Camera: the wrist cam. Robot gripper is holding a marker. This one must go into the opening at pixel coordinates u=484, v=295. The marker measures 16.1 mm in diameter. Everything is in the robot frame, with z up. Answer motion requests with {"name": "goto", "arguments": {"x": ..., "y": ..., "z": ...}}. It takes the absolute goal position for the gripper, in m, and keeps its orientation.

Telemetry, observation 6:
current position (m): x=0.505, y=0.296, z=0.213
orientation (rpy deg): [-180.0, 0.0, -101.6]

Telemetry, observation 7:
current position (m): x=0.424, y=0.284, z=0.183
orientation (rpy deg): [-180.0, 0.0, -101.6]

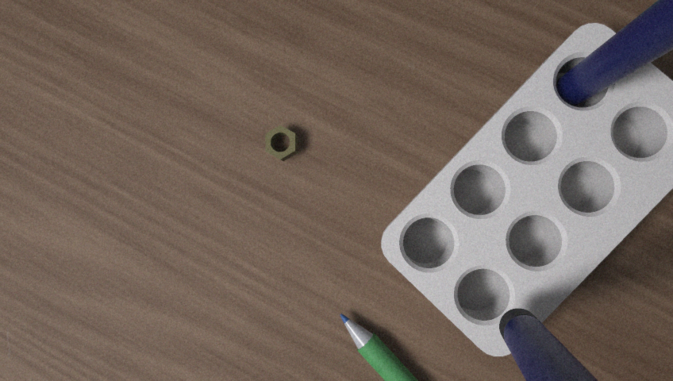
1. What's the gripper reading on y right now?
0.284
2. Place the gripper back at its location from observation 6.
{"name": "goto", "arguments": {"x": 0.505, "y": 0.296, "z": 0.213}}
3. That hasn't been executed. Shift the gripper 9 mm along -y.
{"name": "goto", "arguments": {"x": 0.424, "y": 0.275, "z": 0.183}}
